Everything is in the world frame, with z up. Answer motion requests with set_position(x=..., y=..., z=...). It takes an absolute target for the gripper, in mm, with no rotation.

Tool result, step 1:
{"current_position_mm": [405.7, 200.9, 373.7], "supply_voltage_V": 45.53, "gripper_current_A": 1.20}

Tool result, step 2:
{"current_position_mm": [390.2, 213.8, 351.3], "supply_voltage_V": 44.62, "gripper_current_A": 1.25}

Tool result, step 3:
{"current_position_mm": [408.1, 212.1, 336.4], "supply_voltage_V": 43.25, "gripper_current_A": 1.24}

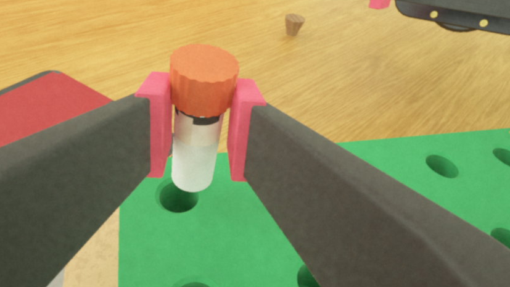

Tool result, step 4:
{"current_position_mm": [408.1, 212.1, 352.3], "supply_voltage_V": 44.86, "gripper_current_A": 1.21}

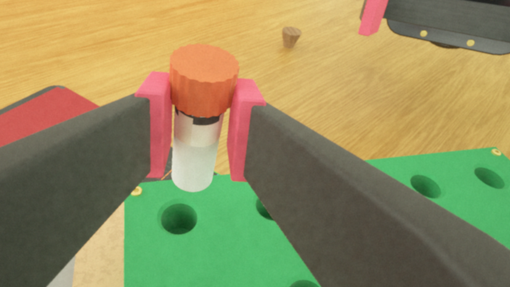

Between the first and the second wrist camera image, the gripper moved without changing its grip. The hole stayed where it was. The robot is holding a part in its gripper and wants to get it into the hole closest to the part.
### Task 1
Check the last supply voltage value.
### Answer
44.86 V
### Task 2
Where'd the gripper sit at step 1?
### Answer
[405.7, 200.9, 373.7]
